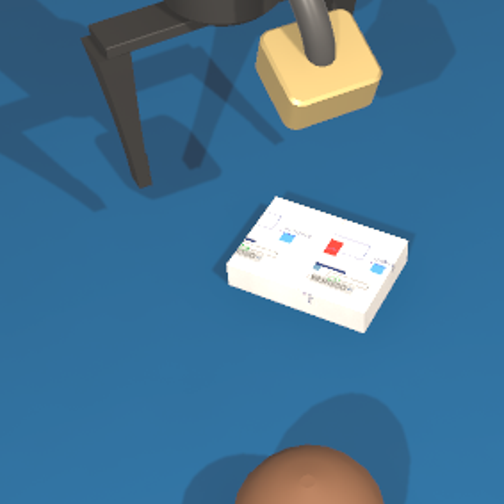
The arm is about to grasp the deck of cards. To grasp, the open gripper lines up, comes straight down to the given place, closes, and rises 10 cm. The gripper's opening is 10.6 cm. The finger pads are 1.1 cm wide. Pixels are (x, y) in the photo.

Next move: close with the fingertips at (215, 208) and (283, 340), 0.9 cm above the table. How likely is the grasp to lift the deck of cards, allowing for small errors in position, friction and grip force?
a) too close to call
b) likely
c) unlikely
c
